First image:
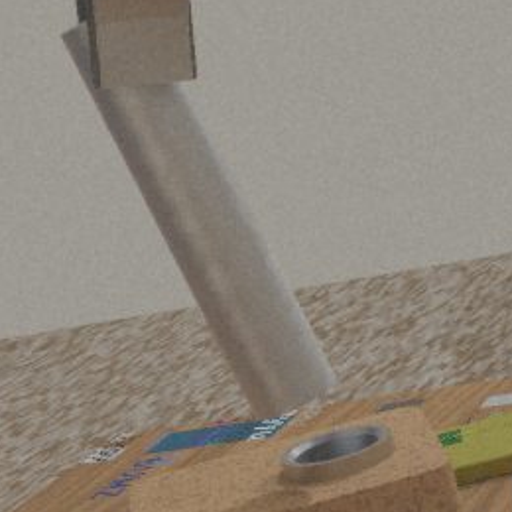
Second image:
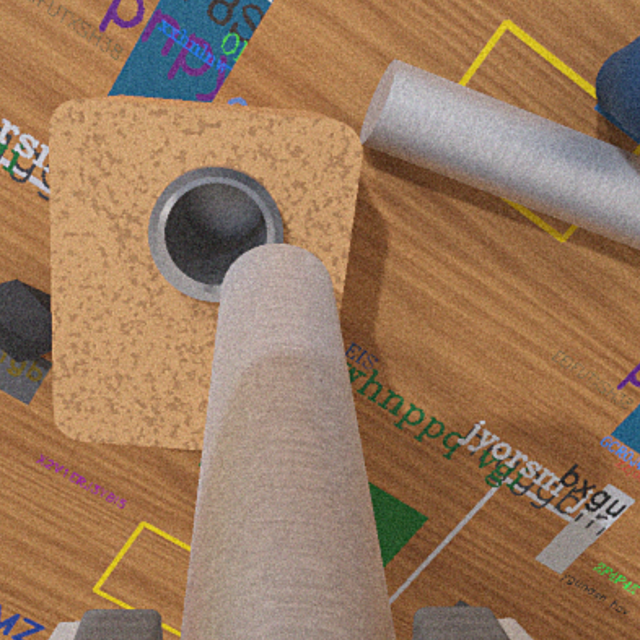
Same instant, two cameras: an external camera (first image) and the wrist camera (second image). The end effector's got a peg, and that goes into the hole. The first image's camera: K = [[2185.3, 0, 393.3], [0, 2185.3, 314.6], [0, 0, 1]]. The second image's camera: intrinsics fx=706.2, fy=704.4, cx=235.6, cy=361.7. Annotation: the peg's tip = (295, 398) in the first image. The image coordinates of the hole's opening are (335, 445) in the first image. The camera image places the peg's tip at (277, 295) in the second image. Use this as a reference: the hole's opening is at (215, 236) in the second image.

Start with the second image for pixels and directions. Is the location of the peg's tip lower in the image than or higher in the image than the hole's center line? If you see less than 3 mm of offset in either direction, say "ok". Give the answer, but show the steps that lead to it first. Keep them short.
Tip at (277, 295), hole at (215, 236)
Gap along the axis ≈ 18.5 mm
Pushed straight in, it lands at (273, 272)
Its miss has a component of 35.9 px down in the image
Scale that way ≈ 4.34 px/mm
Offset = 35.9 / 4.34 = 8.3 mm
Final answer: Lower
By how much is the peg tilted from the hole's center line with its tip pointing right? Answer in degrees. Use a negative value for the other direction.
1
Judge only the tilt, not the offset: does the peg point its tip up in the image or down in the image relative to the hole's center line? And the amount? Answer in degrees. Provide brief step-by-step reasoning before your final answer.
Tip at (277, 295)
50 mm back along its center line: (281, 454)
If it were straight, that would be at (291, 396)
The difference has a component of 61.3 px down in the image
At about 6.32 px/mm, that's 61.3 / 6.32 = 9.7 mm
Its back end leans asin(9.7 / 50) = 11° that way, so its tip points up in the image
Final answer: 11° up
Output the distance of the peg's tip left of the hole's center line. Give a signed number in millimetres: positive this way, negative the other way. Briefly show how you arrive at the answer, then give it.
Tip at (277, 295), hole at (215, 236)
Gap along the axis ≈ 18.5 mm
Pushed straight in, it lands at (273, 272)
Its miss has a component of 58.4 px right
Scale that way ≈ 4.41 px/mm
Offset = 58.4 / 4.41 = 13.2 mm
Final answer: -13.2
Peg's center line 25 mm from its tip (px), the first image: (252, 313)
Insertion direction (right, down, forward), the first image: [0.25, 0.95, 0.21]
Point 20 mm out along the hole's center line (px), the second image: (211, 257)
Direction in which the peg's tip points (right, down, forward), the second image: [0.04, -0.54, 0.84]
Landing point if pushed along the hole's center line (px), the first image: (314, 465)
